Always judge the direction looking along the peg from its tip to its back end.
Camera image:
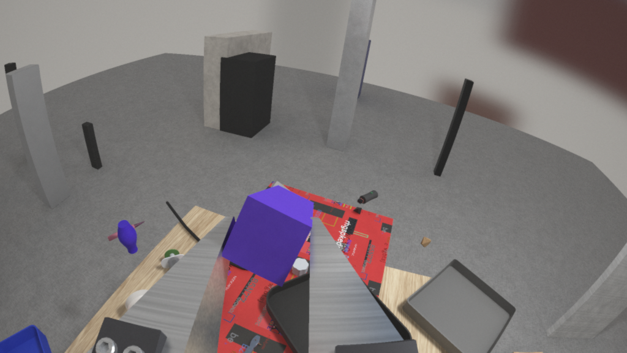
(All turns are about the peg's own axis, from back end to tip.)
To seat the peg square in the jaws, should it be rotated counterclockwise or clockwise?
clockwise
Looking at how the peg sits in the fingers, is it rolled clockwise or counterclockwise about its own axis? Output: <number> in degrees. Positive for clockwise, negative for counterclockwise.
-26
